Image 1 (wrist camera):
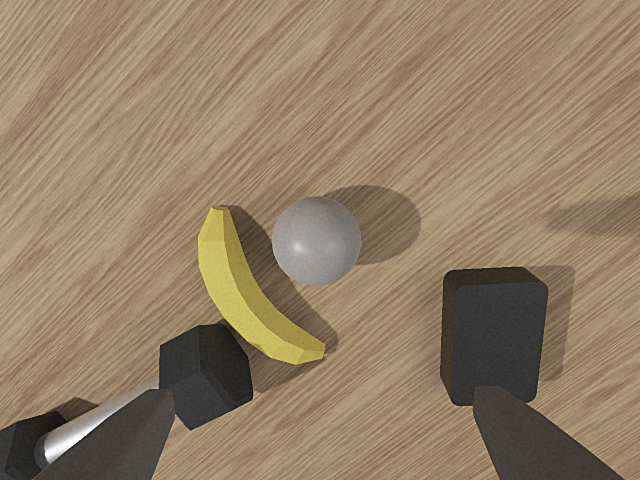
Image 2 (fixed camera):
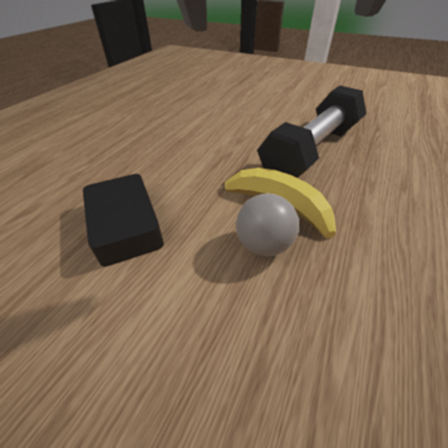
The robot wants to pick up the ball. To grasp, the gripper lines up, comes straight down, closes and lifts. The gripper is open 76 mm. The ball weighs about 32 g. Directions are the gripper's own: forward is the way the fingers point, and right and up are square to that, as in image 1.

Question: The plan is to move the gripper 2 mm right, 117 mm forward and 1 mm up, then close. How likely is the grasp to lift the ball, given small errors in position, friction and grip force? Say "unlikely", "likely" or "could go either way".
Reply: likely
